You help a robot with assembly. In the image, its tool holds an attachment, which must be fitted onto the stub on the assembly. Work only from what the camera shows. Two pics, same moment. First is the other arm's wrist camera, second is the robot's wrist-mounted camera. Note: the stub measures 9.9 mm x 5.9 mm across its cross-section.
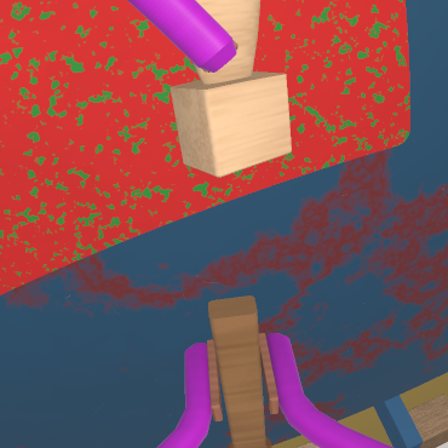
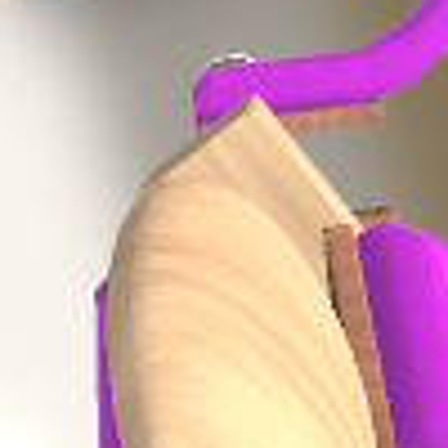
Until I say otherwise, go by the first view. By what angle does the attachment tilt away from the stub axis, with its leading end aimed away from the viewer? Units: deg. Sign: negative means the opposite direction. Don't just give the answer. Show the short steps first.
If it were straight, the attachment would be seen about 70° from end-on
It's seen about 72° from end-on
Its rear end leans 72 - 70 = 2° away from the viewer, so its leading end points toward the viewer
=> -2
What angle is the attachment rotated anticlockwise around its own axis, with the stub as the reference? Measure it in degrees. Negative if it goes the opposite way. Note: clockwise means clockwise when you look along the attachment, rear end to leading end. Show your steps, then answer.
Across its leading end, its midline runs from [198, 171] to [272, 146]
Matched to the stub, that would run from [192, 164] to [282, 152]
So it's rolled about 31° anticlockwise
=> +31
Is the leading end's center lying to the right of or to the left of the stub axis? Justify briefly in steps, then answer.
Leading end at [237, 157], stub at [232, 307]
Gap along the axis ≈ 32.5 mm
Pushed straight on, it lands at [251, 310]
Its miss has a component of 19.1 px to the right
Scale that way ≈ 4.89 px/mm
Offset = 19.1 / 4.89 = 3.9 mm
=> right
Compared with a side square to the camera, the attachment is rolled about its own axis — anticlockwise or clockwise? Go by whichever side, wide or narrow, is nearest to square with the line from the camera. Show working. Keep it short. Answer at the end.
Across its leading end, its midline runs from [198, 171] to [272, 146]
Square to the camera, that would run from [192, 163] to [283, 153]
So it's rolled about 34° anticlockwise
=> anticlockwise
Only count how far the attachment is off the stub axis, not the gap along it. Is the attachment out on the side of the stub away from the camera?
No
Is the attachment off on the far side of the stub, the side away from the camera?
No
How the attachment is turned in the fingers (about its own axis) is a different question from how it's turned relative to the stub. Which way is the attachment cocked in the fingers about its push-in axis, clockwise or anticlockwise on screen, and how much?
anticlockwise, 31°
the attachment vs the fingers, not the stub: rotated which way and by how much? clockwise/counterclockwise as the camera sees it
counterclockwise, 31°
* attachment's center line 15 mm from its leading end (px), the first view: [226, 65]
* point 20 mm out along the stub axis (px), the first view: [221, 222]
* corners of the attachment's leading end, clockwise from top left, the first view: [181, 164], [252, 141], [294, 152], [218, 179]
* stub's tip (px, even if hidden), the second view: [237, 202]
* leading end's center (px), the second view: [259, 210]
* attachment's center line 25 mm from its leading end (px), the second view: [254, 282]
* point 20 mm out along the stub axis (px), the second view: [239, 236]
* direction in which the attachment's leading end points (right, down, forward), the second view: [0.01, -0.07, 1.00]
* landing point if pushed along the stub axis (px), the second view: [252, 160]
